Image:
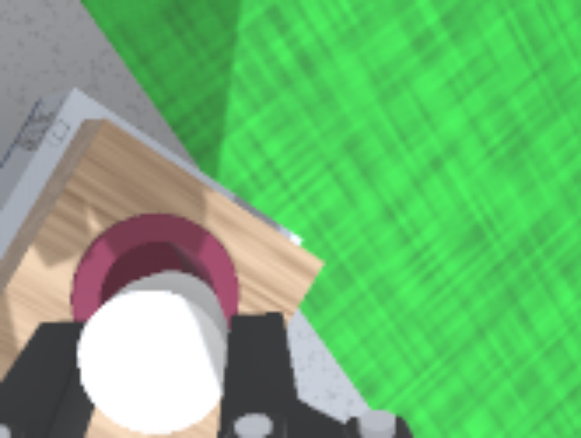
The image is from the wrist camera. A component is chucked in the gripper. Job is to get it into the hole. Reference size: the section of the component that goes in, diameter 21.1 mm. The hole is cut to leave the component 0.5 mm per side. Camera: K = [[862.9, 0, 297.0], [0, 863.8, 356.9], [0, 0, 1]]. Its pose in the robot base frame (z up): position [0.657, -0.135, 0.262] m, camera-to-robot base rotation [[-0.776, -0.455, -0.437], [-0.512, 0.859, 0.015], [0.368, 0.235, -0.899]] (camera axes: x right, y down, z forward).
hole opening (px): (158, 299)
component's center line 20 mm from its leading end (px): (157, 354)
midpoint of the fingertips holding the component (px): (165, 350)
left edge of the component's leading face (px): (126, 317)
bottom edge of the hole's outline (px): (161, 356)
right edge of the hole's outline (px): (215, 295)
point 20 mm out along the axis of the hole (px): (185, 320)
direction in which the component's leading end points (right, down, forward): [-0.01, -0.31, 0.95]
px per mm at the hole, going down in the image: 5.2
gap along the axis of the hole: 12.7 mm
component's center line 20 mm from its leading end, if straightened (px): (205, 344)
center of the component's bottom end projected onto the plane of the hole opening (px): (158, 305)
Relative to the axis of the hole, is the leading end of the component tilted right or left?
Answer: right
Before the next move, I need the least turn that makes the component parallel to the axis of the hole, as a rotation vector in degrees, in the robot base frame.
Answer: [15, -16, 0]
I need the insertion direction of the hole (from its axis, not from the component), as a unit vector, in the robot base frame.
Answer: [0.00, 0.00, -1.00]
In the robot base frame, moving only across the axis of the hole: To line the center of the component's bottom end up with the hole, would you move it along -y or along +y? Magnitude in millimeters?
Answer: -y, 1.0 mm
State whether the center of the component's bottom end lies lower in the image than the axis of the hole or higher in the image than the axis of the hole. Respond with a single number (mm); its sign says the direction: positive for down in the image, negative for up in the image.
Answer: 1.1
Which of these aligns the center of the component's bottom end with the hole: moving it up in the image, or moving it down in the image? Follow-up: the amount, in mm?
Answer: up, 1.1 mm
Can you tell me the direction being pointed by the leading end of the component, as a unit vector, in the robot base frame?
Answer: [-0.27, -0.25, -0.93]
